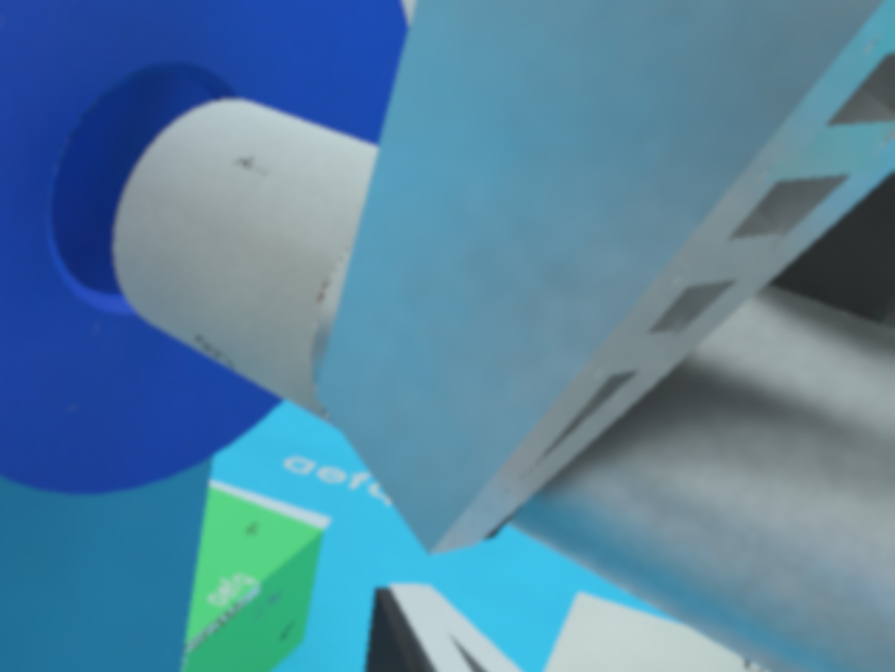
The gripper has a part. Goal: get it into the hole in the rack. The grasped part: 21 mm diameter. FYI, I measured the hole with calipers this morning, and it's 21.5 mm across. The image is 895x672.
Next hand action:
It's lined up and straight, so guide it straight in.
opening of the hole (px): (154, 191)
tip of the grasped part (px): (207, 217)
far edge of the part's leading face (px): (281, 250)
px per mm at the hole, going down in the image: 11.1
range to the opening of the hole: 13.9 cm
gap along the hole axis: 8 mm
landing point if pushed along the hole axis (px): (154, 192)
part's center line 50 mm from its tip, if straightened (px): (731, 456)
